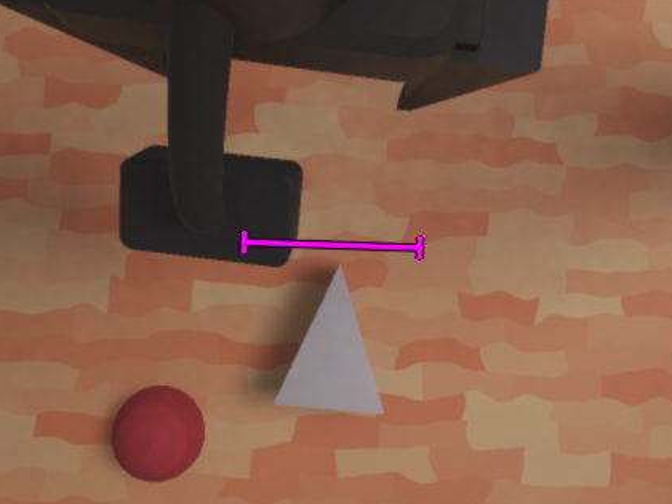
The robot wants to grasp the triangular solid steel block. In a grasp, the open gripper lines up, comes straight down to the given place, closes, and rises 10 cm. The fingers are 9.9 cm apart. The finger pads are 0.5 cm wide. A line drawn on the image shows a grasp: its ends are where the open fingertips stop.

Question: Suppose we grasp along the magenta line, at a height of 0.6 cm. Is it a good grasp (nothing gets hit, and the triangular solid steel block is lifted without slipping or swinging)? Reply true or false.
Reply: false
